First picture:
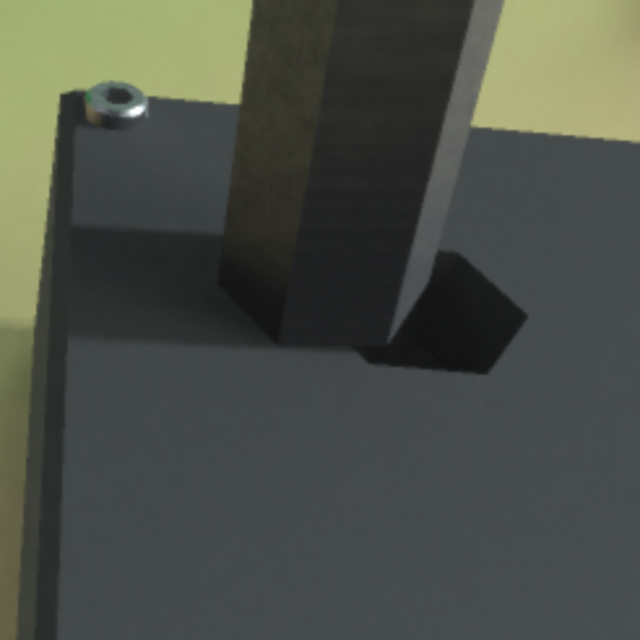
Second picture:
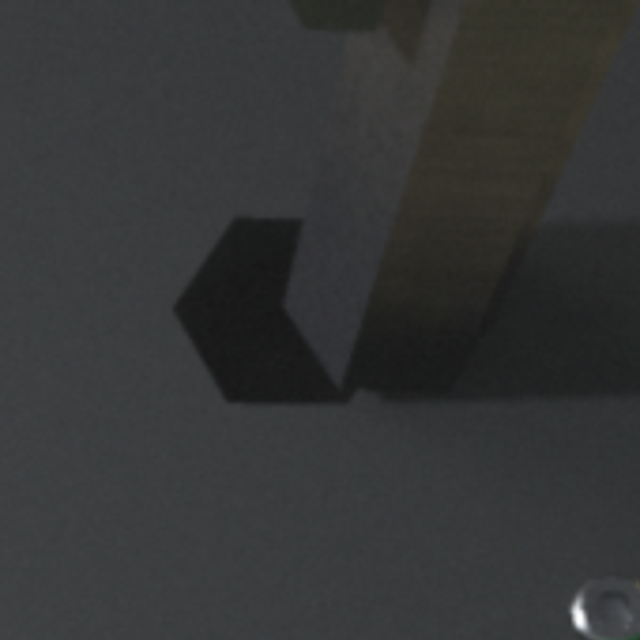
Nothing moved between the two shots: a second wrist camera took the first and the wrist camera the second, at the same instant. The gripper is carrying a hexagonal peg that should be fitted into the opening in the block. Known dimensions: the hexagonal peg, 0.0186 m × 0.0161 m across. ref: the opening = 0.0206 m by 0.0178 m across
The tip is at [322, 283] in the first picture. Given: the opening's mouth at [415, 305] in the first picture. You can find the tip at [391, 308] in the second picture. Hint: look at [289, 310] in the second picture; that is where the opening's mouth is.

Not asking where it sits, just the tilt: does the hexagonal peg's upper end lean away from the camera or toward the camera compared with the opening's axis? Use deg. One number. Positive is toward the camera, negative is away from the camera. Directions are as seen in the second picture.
-5

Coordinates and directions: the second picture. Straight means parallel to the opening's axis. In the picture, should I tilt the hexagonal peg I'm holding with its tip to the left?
No

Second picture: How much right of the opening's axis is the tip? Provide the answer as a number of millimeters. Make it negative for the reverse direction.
9

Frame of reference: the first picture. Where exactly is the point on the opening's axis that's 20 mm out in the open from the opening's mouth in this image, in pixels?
[488, 96]

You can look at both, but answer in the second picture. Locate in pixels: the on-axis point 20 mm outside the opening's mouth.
[306, 164]

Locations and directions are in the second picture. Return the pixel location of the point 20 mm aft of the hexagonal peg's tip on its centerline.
[448, 143]

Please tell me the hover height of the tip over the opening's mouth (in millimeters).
1

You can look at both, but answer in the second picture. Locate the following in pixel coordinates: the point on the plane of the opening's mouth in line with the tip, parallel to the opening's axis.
[389, 315]

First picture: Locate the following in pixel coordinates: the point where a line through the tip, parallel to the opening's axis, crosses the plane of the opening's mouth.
[319, 294]
